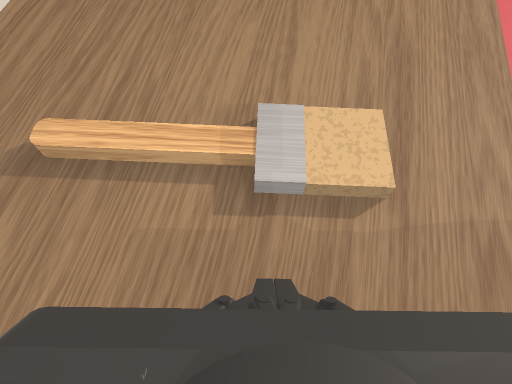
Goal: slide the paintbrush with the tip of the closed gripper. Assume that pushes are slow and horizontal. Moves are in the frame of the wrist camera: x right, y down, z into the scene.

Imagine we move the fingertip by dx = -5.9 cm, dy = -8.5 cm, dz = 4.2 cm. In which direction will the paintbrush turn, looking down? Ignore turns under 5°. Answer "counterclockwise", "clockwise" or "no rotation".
clockwise
